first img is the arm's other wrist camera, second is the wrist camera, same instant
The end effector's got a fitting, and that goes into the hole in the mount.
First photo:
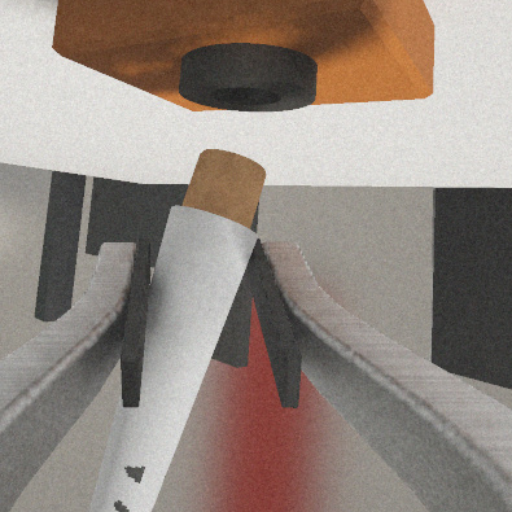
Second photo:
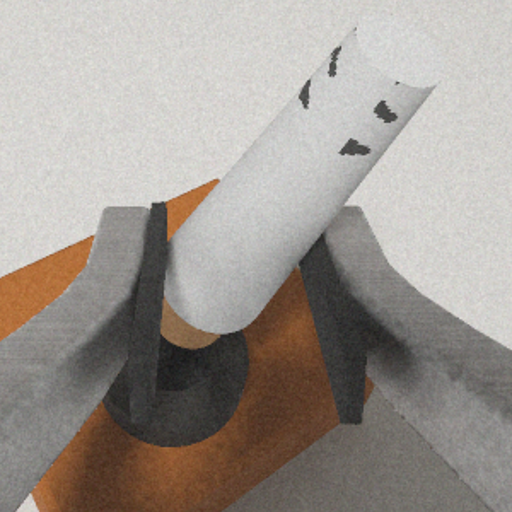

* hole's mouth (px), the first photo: (245, 96)
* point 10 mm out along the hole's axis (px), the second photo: (177, 323)
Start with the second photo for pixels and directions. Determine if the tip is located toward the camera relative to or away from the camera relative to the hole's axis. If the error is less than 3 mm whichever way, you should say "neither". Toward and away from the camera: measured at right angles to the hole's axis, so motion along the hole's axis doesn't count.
neither
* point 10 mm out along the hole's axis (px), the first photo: (242, 143)
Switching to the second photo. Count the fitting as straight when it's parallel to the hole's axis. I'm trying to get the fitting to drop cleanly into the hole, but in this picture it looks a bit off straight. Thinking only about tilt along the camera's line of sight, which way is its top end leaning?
Toward the camera
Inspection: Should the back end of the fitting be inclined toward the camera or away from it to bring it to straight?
The back end should be inclined 7° away from the camera.
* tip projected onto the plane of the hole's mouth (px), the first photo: (238, 96)
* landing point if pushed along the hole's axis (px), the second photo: (181, 349)
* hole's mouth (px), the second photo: (173, 352)
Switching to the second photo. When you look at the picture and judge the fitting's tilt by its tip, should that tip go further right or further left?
The tip should go further right.
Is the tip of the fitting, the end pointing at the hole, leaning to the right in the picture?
No
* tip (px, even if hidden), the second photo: (187, 308)
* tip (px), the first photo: (233, 162)
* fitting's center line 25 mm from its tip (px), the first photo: (195, 280)
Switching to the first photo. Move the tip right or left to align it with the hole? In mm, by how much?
1 mm right
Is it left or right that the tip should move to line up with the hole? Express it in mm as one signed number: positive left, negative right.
-1
